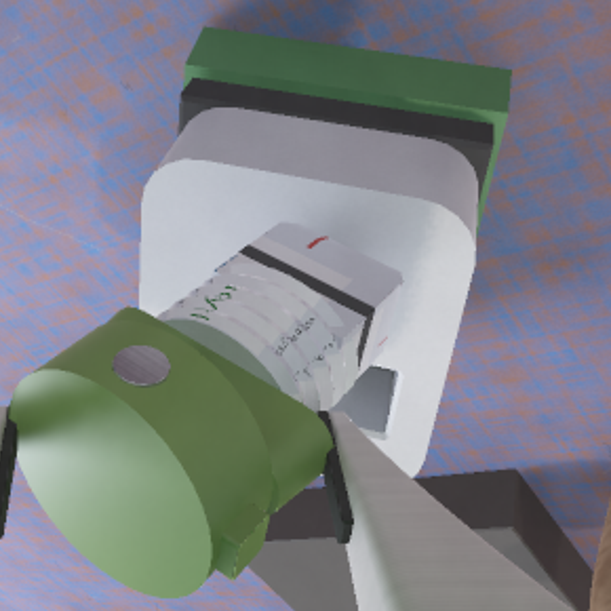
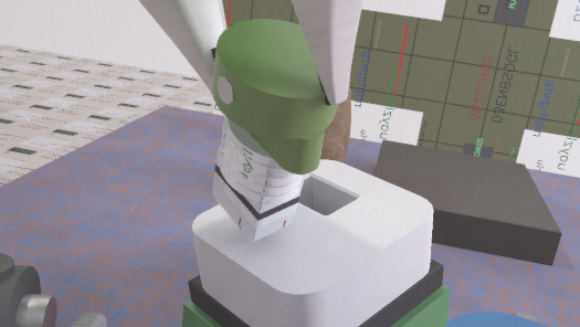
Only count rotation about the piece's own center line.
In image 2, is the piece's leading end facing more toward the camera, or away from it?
away

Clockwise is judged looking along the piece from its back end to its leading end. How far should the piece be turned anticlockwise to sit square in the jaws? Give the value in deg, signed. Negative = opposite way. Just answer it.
3.6
